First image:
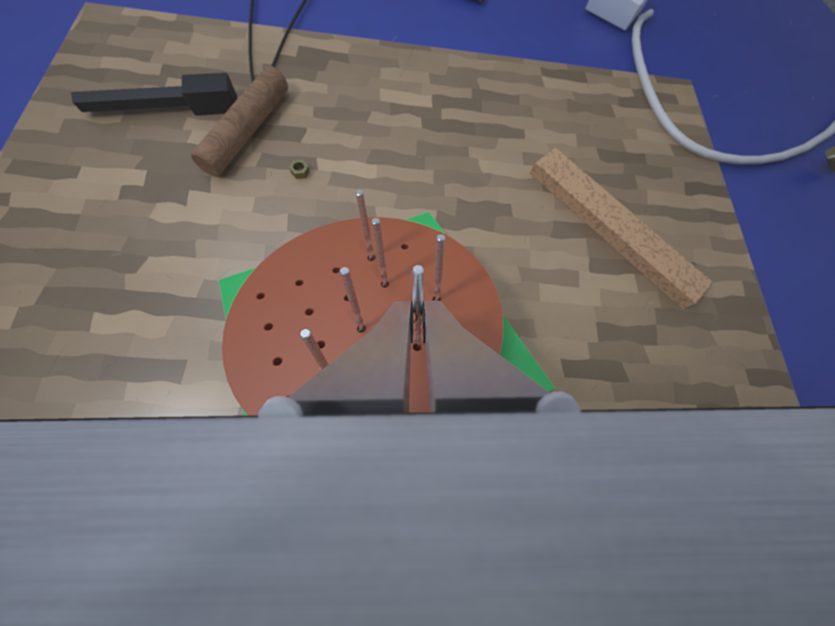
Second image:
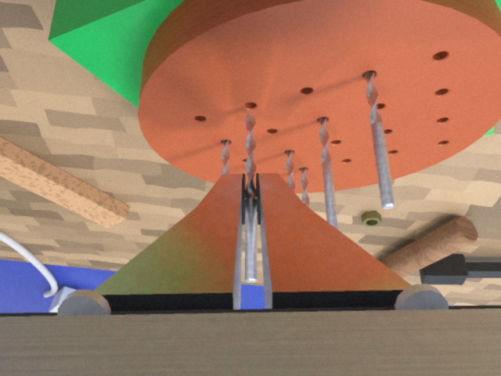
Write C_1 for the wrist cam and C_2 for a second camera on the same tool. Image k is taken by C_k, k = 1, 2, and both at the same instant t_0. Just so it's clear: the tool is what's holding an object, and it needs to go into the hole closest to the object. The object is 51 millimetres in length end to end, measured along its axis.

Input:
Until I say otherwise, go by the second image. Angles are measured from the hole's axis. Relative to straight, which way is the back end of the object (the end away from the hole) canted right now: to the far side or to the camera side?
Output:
Camera side

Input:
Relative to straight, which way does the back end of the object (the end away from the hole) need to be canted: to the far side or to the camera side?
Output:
Far side
